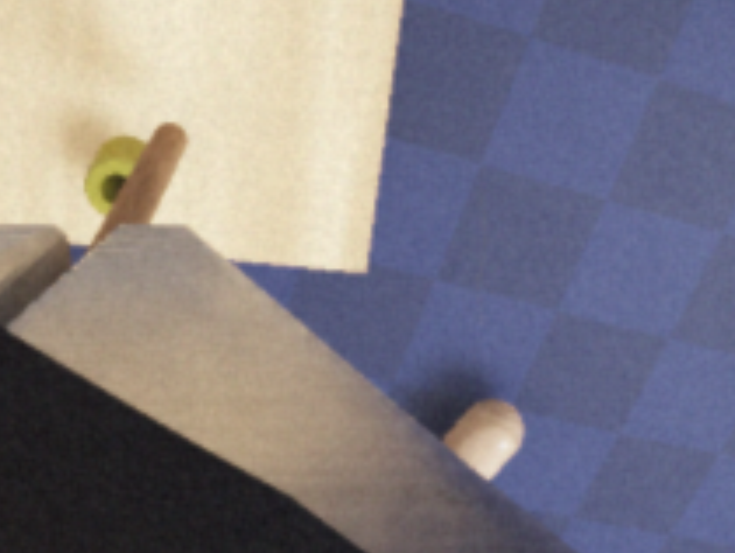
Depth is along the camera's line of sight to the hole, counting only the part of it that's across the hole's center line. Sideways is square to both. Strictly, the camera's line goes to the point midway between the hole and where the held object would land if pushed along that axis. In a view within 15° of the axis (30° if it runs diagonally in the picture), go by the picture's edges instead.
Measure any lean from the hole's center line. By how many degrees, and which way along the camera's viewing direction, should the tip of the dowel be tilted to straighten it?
2.3° toward the camera
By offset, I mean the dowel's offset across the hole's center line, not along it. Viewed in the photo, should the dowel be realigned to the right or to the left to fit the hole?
Left
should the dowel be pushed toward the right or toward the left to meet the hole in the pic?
toward the left
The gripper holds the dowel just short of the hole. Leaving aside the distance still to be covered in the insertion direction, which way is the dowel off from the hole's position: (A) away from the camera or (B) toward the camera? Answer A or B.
B
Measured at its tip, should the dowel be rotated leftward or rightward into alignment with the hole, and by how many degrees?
Leftward, 3.2°
